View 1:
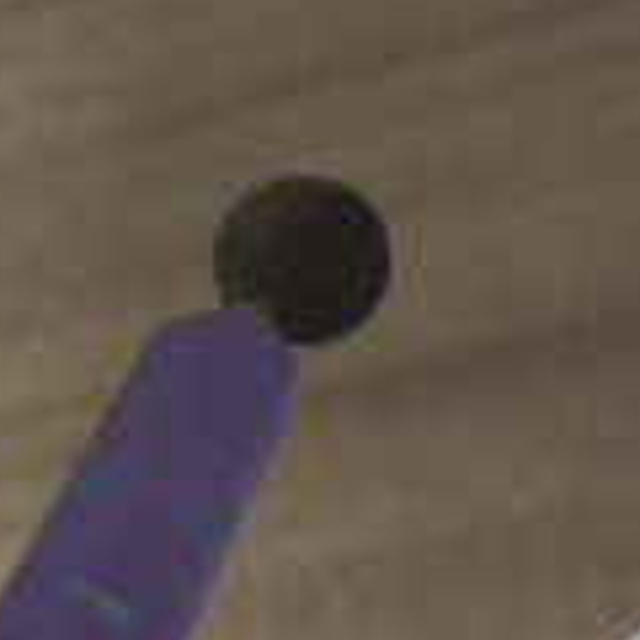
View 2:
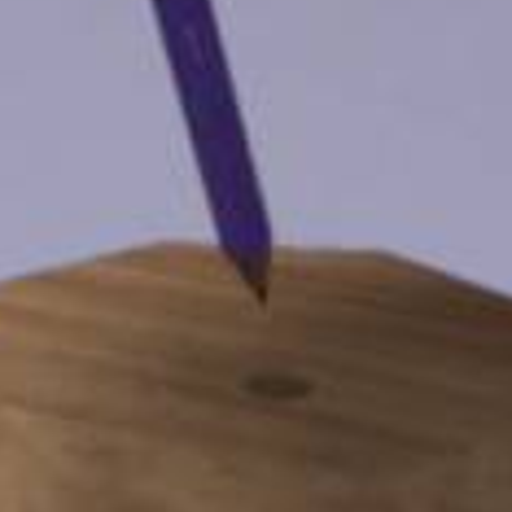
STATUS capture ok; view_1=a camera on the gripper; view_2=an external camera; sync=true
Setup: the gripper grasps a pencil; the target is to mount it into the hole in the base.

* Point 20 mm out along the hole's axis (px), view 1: [236, 243]
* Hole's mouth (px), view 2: [276, 385]
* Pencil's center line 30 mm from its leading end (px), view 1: [128, 553]
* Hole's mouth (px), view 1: [299, 260]

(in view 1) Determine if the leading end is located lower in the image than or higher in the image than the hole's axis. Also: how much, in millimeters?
Lower, 2.8 mm
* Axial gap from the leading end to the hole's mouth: 11.7 mm
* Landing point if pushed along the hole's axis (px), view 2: [260, 390]

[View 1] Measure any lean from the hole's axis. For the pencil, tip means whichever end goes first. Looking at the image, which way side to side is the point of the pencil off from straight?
Right
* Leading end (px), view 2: [263, 302]
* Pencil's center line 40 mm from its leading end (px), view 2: [188, 24]

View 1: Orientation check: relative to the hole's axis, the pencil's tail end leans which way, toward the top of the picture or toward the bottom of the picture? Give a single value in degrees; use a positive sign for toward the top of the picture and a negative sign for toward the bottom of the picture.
-21.2

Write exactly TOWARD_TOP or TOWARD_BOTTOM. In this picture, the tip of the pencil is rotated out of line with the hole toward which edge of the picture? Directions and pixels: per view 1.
TOWARD_TOP
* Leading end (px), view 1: [255, 307]
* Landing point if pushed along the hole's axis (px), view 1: [291, 313]

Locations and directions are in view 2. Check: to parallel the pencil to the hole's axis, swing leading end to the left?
Yes

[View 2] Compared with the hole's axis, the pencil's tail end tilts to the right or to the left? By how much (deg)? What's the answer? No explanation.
Left, 14.3°
